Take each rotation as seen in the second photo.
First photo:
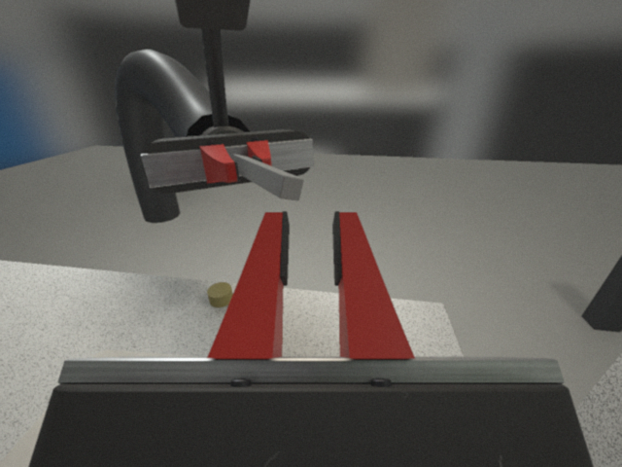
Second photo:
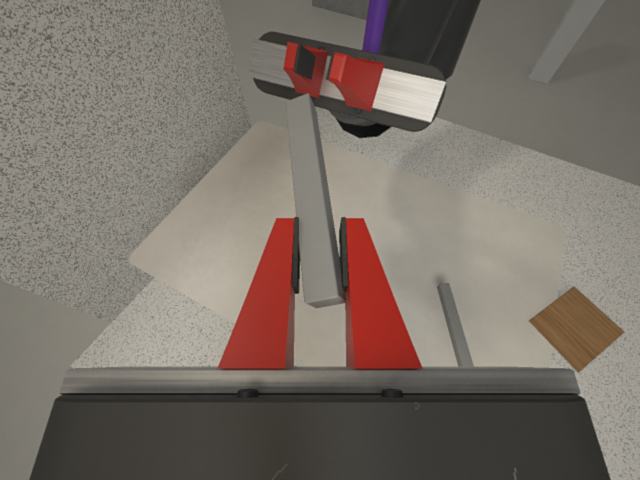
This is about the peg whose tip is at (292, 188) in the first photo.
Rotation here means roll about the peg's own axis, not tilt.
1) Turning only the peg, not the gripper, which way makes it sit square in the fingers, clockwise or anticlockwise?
Clockwise
